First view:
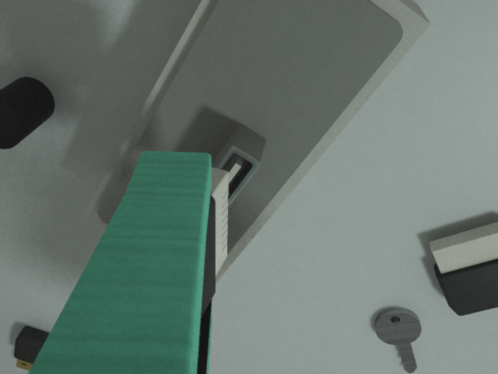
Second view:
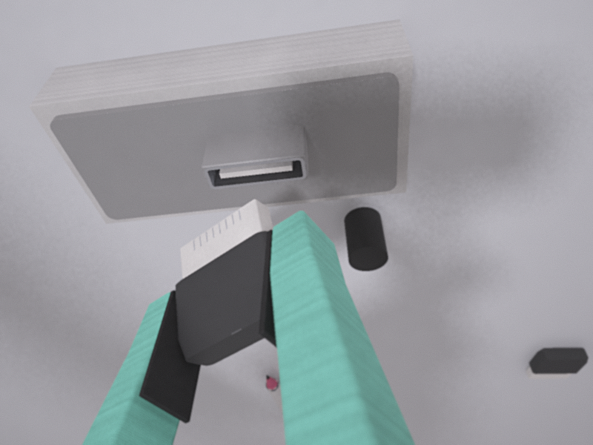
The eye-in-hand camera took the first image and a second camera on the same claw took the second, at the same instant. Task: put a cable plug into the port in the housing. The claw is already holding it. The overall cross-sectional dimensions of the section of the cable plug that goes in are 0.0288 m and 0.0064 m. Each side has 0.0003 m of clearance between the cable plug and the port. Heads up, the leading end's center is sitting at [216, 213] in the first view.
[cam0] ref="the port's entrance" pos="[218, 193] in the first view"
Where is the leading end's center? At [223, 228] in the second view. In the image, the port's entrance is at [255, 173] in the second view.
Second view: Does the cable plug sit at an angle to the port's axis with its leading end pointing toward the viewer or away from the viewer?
toward
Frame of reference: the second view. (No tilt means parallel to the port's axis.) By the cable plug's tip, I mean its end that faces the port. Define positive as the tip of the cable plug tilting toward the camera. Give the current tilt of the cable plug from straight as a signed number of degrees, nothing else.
4
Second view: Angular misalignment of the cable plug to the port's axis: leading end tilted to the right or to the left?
left
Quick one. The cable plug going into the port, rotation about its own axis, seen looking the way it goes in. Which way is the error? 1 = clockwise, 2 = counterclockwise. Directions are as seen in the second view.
2
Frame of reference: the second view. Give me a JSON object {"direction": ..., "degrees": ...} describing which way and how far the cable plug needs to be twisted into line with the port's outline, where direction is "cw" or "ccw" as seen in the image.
{"direction": "cw", "degrees": 28}
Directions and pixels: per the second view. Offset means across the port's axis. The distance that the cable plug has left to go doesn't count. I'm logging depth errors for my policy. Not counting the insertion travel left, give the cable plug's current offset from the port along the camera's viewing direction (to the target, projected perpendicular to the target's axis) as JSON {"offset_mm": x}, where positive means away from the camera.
{"offset_mm": 3}
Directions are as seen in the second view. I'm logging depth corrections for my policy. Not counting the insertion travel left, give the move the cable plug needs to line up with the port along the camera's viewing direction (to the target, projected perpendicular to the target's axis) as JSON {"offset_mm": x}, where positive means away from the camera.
{"offset_mm": -3}
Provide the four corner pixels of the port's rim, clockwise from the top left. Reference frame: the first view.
[233, 151], [254, 164], [204, 230], [185, 219]
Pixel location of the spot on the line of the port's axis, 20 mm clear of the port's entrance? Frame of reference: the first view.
[204, 231]
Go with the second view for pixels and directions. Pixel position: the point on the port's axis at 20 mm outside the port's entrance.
[251, 220]
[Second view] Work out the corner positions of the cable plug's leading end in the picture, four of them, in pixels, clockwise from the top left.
[179, 248], [254, 198], [269, 207], [195, 255]
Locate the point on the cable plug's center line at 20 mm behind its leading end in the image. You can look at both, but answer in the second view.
[232, 289]
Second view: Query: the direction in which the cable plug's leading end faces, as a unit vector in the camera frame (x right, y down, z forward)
[-0.21, -0.78, 0.59]
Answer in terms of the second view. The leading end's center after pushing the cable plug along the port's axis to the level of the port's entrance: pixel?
[230, 177]
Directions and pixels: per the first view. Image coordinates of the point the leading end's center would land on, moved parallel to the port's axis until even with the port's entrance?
[231, 173]
